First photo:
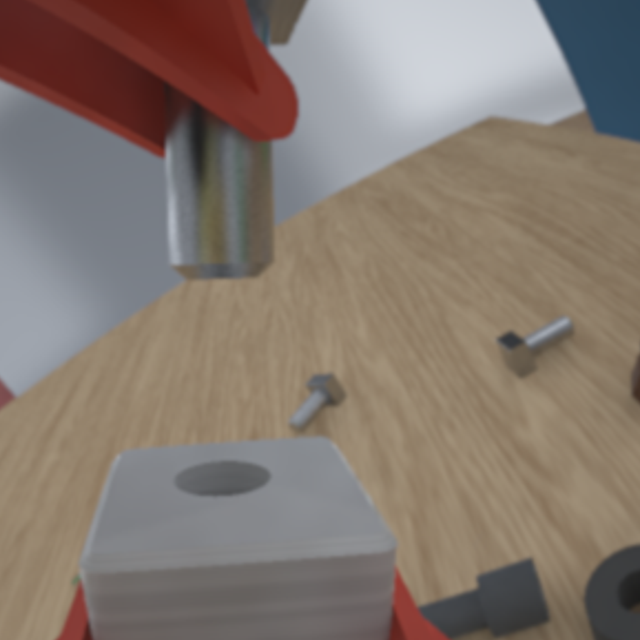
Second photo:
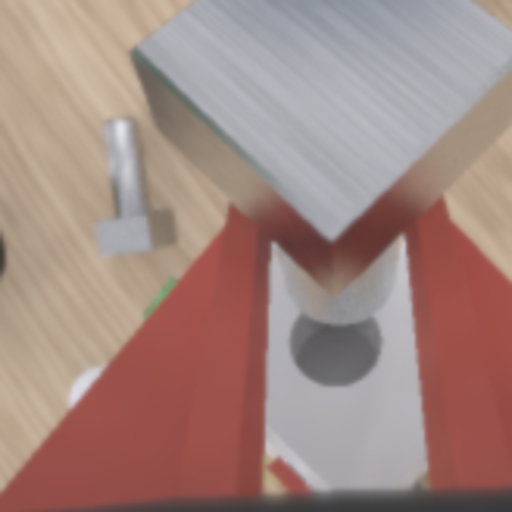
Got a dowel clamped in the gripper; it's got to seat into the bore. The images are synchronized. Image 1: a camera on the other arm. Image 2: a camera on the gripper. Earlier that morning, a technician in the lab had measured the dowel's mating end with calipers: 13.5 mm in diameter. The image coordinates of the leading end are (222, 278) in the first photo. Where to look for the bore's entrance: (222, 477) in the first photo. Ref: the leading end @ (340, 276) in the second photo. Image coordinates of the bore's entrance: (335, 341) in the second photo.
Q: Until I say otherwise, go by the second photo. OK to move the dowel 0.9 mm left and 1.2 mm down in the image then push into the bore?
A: Yes. It's already straight, so go ahead.

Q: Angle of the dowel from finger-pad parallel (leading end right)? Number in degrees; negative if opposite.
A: 0.2
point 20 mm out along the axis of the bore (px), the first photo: (213, 335)
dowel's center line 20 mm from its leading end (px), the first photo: (218, 128)
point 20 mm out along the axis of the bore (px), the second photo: (333, 303)
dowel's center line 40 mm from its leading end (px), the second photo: (332, 102)
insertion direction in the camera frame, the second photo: [0.01, 0.50, 0.87]
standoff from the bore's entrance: 27.6 mm
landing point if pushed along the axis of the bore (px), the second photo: (342, 333)
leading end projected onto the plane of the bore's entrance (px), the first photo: (233, 476)

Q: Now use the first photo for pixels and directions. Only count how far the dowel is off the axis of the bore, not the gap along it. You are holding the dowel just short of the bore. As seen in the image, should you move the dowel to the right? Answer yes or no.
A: No
